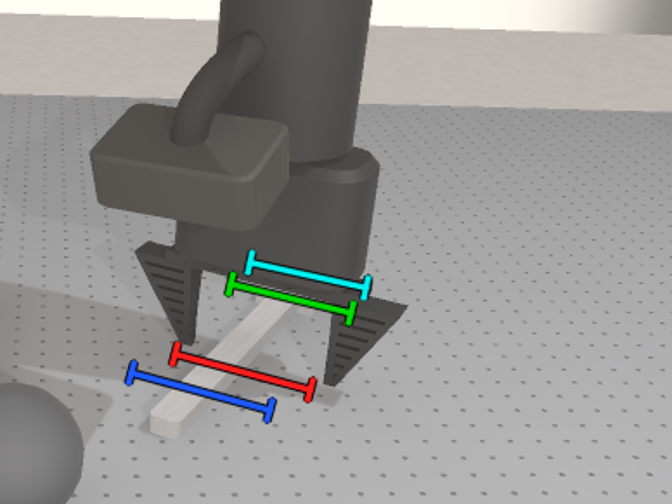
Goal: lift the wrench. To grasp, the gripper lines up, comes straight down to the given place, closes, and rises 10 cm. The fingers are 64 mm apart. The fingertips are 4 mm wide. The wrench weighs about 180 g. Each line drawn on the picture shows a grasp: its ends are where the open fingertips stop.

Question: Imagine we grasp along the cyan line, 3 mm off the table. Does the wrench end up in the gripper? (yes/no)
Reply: no
